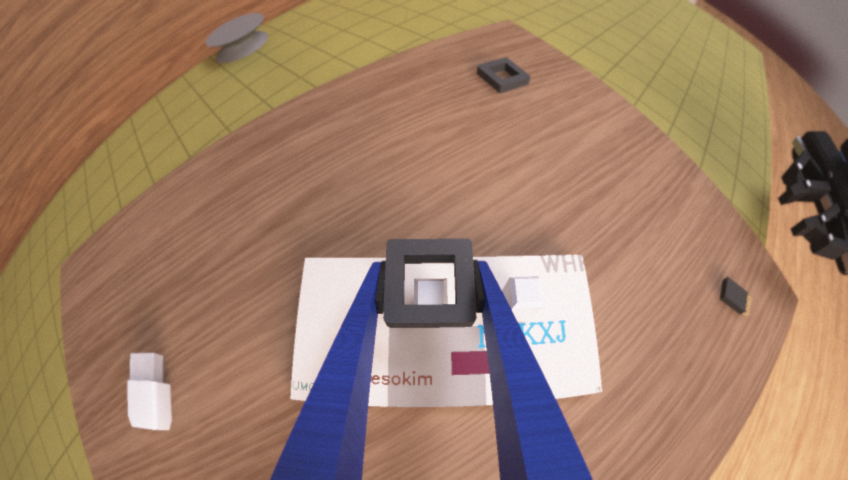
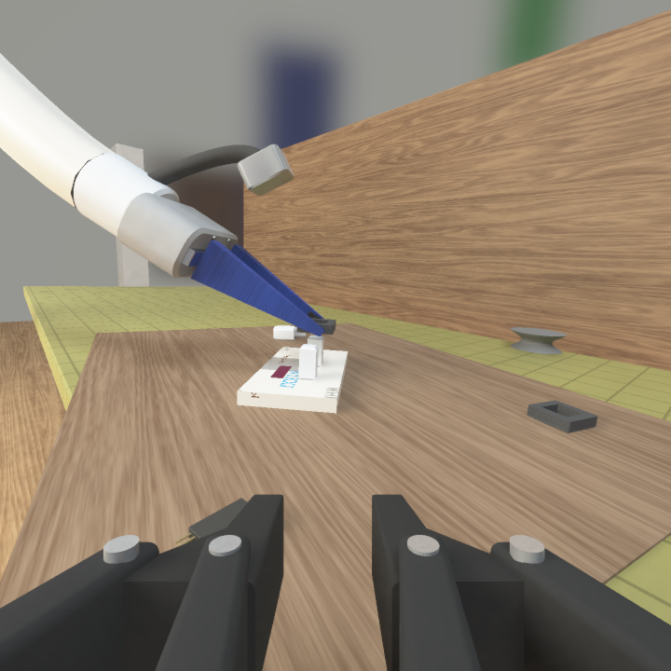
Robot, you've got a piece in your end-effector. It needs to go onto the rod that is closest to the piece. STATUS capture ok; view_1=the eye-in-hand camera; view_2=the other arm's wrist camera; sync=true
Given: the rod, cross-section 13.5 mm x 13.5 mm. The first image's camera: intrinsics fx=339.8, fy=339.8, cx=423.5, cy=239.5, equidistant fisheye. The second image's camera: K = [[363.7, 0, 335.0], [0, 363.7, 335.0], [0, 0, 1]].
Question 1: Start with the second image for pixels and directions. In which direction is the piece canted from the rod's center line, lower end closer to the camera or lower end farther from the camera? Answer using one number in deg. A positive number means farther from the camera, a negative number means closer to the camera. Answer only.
0.4

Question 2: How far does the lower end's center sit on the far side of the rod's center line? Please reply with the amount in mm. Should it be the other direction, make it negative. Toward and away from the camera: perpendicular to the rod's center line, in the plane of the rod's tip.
0.4

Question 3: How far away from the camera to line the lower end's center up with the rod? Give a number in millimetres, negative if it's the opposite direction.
-0.4
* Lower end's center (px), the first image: (429, 286)
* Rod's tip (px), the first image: (430, 292)
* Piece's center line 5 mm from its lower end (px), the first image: (429, 282)
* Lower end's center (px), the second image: (316, 330)
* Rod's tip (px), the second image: (315, 336)
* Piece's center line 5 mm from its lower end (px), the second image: (317, 324)
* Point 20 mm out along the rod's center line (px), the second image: (316, 315)
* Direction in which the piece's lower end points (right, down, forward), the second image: [-0.05, 0.98, 0.20]
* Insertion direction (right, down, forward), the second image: [-0.05, 0.98, 0.19]
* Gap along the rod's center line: 5.9 mm
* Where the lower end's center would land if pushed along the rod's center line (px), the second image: (316, 336)
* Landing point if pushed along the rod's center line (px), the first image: (429, 291)

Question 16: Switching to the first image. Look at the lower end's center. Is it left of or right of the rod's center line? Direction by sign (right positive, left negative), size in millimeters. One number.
-0.5
